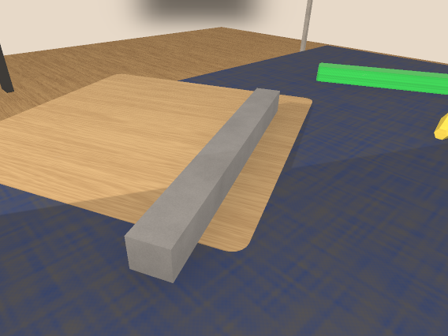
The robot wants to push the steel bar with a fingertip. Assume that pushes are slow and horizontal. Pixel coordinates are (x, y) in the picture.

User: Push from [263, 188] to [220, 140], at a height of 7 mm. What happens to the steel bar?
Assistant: It slides along with almost no turn.
